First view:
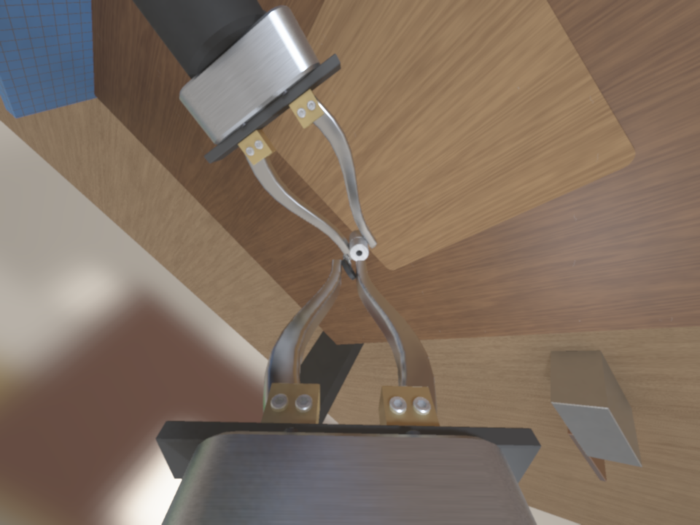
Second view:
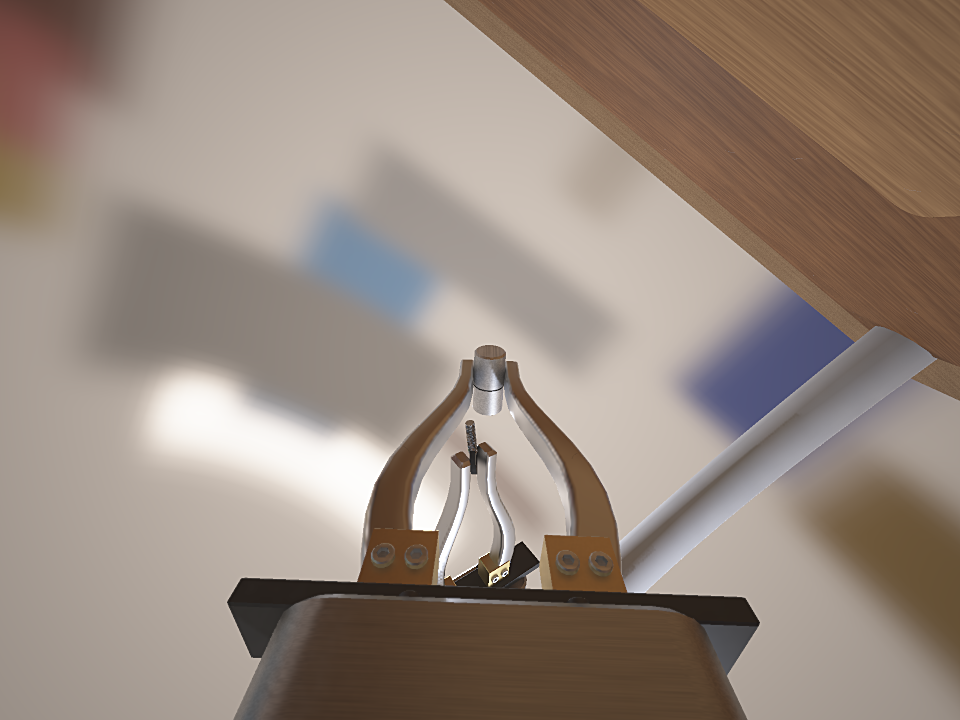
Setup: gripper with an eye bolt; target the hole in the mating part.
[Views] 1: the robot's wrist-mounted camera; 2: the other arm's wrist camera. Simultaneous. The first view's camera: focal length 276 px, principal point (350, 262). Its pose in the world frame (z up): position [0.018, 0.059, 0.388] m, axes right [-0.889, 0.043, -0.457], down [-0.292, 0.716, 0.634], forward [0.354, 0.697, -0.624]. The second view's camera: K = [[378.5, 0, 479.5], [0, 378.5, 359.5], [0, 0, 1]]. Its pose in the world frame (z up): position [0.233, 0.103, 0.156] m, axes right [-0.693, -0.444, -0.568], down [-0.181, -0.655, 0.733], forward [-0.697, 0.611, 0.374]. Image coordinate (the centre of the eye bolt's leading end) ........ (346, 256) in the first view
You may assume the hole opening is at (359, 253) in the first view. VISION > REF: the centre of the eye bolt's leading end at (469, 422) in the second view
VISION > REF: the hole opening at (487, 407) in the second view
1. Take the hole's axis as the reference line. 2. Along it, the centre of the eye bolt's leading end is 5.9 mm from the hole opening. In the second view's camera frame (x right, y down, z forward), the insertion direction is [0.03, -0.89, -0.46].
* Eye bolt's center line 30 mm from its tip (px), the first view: (349, 273)
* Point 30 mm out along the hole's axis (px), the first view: (360, 271)
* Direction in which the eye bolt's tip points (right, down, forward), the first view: [-0.09, -0.39, 0.92]
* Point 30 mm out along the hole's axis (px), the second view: (485, 452)
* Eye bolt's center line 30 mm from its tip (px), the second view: (474, 468)
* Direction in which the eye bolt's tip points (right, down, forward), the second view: [-0.07, -0.90, -0.44]
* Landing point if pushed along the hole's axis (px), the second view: (470, 412)
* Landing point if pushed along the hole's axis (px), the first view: (346, 253)

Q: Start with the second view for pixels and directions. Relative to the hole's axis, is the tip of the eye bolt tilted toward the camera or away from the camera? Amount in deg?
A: Away, 1 degree

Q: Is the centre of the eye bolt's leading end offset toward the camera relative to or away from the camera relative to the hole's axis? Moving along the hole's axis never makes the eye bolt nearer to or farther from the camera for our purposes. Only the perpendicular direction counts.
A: Toward

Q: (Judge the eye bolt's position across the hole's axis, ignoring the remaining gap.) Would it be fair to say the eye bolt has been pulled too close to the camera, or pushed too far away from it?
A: pulled

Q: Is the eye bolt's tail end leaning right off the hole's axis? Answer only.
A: Yes

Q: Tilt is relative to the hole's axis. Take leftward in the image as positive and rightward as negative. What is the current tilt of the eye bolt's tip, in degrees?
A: 6°

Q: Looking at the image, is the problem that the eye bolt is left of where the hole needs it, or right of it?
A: It's left of it.

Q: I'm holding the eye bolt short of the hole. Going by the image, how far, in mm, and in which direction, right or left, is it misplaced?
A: 8.7 mm, left
